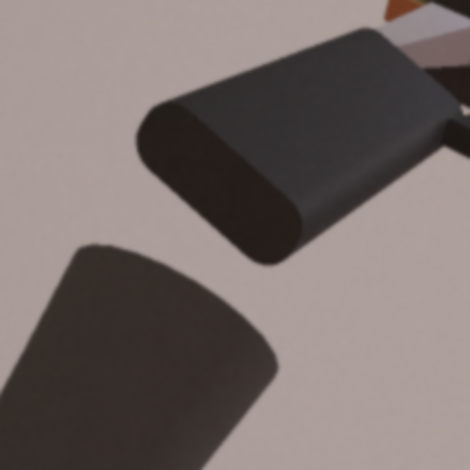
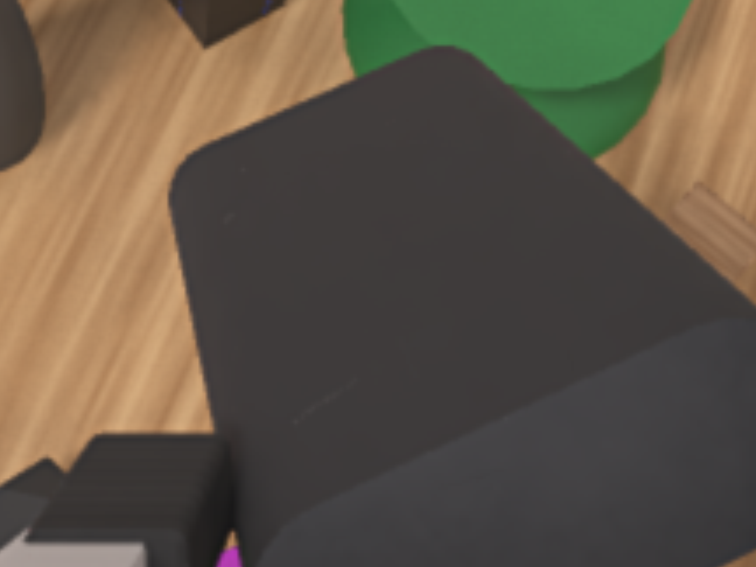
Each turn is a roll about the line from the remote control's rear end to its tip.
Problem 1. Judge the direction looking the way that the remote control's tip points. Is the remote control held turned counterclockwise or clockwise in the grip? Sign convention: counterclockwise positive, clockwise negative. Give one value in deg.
21
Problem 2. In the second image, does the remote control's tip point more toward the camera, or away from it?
away
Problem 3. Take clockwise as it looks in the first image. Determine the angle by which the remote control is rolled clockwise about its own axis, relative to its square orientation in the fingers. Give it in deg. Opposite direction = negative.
21
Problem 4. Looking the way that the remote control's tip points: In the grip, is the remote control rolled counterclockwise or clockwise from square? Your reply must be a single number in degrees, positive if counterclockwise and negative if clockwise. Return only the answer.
21
